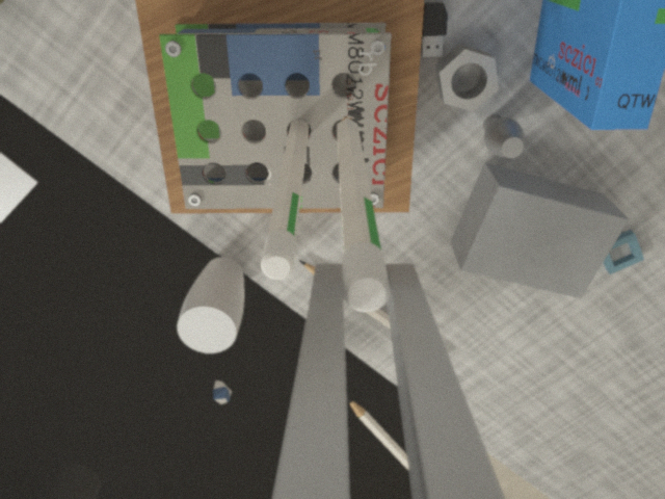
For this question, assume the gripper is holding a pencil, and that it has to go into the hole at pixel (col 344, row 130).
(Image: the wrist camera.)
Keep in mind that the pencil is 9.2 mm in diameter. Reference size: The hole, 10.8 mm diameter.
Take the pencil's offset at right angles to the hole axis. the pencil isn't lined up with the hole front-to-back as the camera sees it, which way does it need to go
back, away from the camera
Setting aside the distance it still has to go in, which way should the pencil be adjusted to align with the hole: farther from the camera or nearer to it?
Farther
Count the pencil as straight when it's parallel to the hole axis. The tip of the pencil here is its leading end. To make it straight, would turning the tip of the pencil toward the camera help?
Yes
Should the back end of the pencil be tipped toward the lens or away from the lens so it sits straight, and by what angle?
Away from the lens, 4°
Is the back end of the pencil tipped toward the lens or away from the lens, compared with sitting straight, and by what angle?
Toward the lens, 4°
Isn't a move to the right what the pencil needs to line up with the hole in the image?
No
